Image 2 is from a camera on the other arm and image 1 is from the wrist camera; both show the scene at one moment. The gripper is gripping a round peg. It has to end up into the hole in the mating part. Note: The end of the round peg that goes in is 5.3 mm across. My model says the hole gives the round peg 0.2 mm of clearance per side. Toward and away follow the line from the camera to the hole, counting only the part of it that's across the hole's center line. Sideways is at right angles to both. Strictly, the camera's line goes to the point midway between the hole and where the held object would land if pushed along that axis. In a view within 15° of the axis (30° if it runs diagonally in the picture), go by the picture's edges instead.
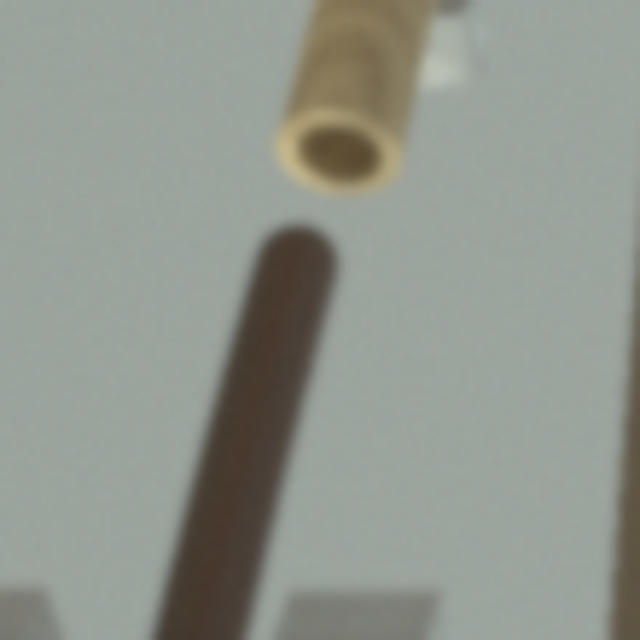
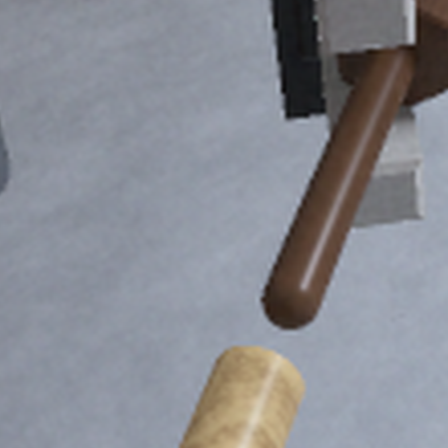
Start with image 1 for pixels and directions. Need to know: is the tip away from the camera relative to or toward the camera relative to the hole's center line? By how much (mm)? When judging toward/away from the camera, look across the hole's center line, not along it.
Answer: away, 0.9 mm

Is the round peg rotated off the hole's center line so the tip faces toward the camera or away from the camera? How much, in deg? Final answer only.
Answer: toward, 1 degree

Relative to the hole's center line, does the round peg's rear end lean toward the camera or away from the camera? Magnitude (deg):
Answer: away, 1 degree

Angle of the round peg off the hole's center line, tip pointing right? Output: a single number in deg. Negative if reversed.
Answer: 3

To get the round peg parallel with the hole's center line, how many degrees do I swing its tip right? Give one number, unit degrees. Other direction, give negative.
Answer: -3

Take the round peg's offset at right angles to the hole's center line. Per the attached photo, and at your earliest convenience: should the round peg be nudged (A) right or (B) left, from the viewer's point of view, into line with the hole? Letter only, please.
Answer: A

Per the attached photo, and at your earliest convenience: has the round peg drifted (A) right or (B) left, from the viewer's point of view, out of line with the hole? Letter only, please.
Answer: B
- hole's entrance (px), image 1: (339, 154)
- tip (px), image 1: (306, 232)
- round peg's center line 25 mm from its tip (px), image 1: (208, 601)
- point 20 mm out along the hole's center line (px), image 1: (280, 427)
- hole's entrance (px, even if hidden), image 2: (259, 379)
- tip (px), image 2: (282, 322)
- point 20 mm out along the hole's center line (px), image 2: (324, 223)
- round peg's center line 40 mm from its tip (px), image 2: (399, 43)
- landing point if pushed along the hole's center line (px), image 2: (262, 370)
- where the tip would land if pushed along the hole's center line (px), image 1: (323, 160)
